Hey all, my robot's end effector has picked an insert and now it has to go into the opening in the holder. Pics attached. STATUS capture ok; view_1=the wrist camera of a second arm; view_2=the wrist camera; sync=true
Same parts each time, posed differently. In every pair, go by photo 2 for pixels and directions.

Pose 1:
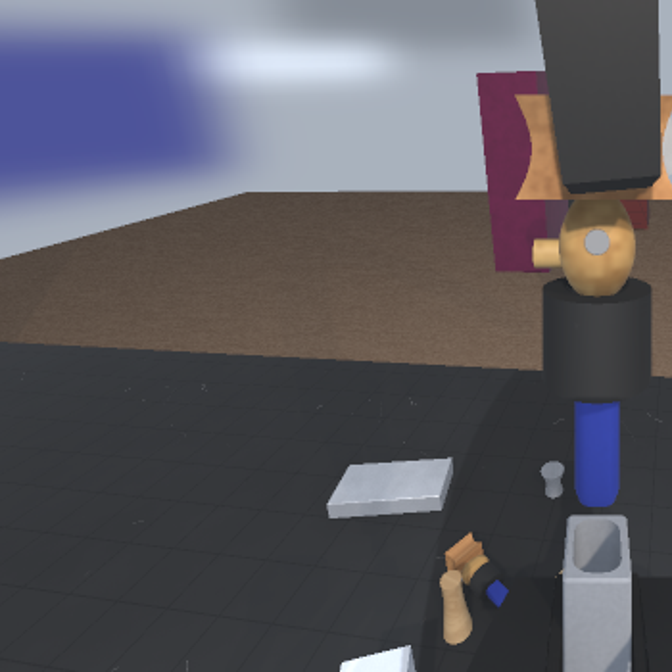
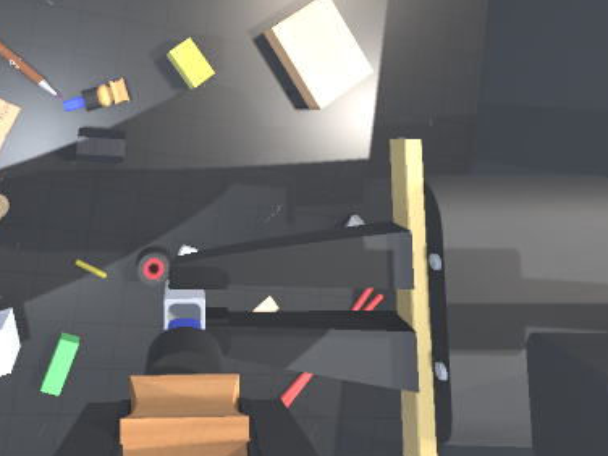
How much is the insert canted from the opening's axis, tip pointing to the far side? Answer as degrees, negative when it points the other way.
0

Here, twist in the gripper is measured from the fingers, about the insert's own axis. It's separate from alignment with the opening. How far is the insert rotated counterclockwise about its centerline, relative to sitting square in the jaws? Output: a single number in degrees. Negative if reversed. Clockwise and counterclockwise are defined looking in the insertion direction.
0

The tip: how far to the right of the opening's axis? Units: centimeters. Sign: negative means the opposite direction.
0.00

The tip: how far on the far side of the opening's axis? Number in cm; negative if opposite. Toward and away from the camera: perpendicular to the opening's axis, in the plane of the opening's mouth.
0.00

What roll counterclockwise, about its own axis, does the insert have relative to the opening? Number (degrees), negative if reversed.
0
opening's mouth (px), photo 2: (184, 314)

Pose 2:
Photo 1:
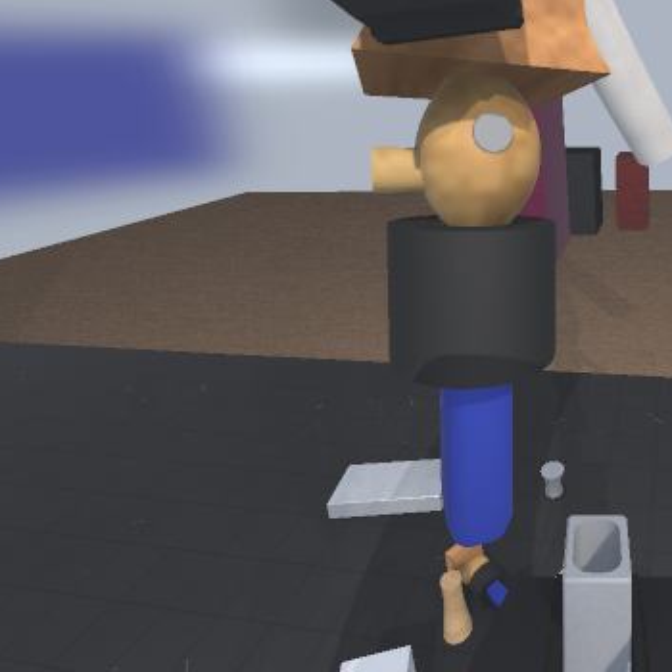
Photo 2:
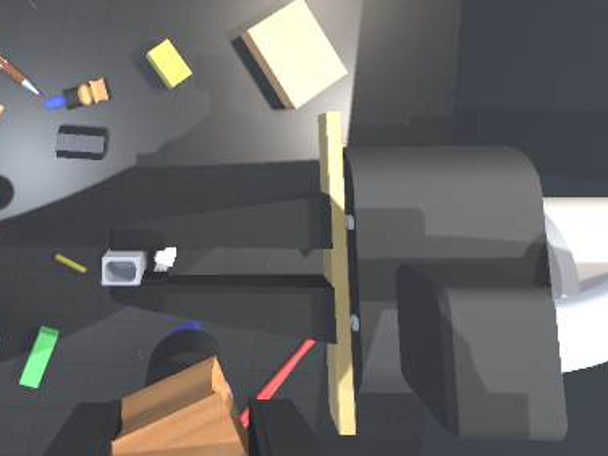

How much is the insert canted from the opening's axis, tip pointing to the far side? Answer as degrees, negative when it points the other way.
0

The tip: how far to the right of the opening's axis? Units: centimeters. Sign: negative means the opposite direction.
+2.54

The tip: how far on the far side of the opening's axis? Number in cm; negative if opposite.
+0.70

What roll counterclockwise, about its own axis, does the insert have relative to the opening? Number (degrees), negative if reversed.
+23
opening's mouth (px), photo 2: (120, 271)

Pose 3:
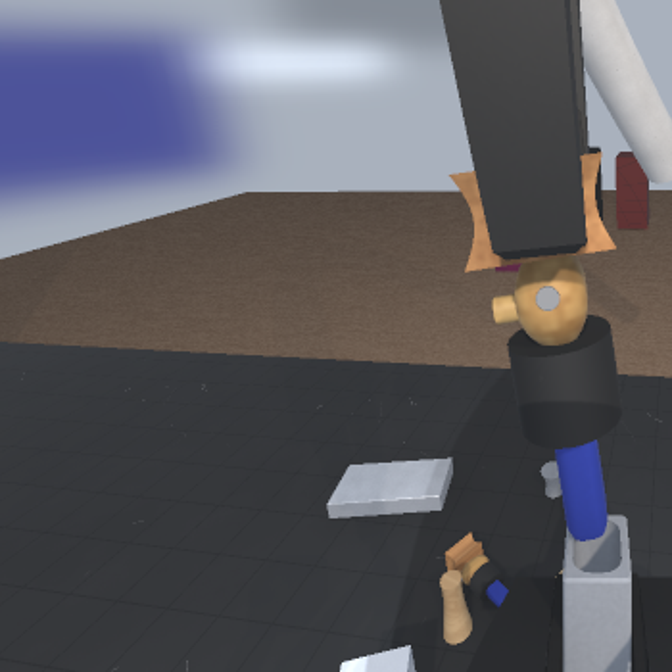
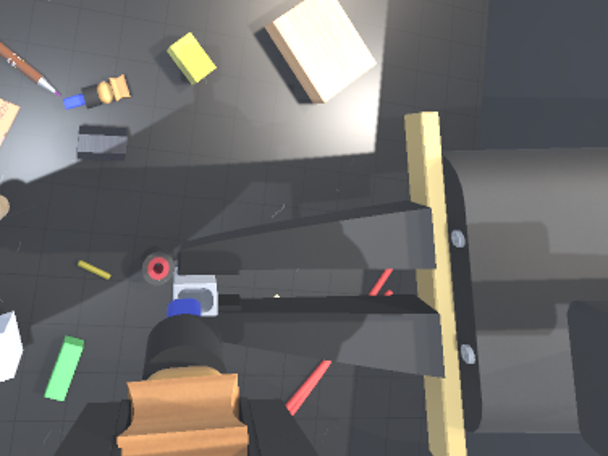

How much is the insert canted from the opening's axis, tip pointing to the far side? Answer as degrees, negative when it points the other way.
-8

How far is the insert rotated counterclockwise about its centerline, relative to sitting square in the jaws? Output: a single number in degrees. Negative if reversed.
+3

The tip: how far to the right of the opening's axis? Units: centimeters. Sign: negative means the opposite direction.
-0.36

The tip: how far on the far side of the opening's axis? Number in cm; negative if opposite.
+0.13

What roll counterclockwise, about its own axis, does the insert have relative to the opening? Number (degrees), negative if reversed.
+2
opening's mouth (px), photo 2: (195, 300)

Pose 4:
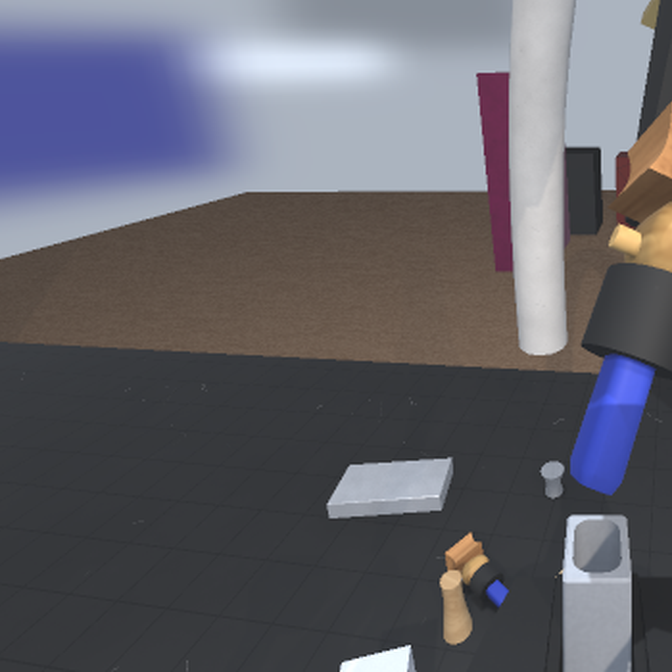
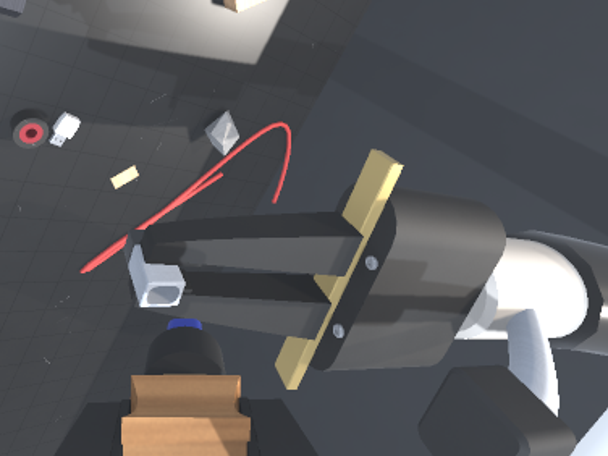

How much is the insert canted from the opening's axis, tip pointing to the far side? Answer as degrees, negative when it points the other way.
+31

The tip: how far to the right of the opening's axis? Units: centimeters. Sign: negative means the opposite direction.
+0.27

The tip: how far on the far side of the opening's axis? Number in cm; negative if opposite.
+0.28

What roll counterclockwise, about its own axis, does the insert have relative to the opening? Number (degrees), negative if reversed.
+12
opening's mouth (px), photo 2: (163, 295)
